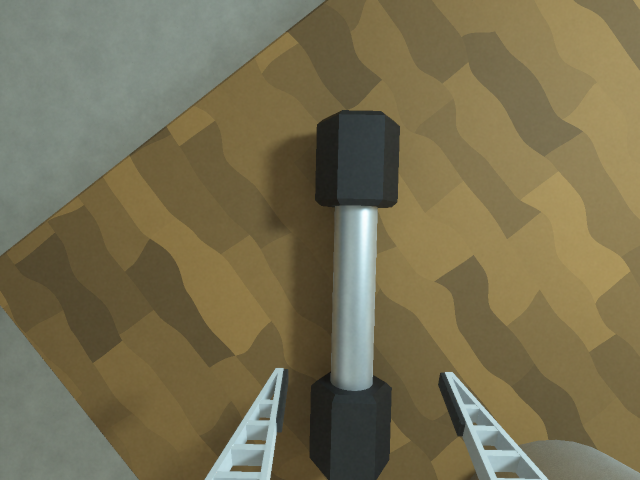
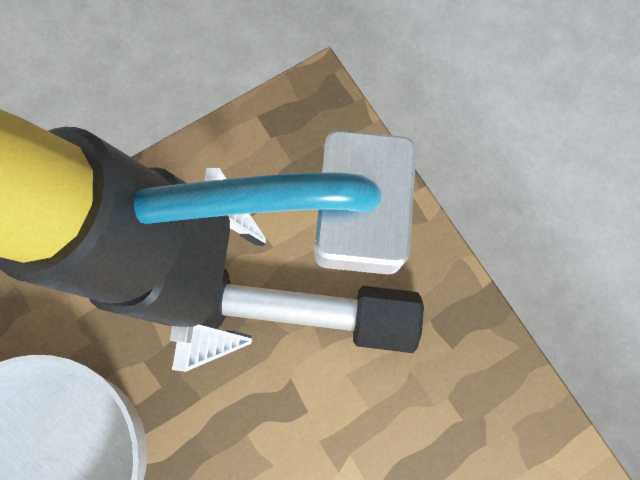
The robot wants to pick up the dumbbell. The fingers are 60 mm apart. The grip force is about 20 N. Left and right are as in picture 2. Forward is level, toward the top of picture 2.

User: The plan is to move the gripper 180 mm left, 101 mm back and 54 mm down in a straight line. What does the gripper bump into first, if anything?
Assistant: The pan
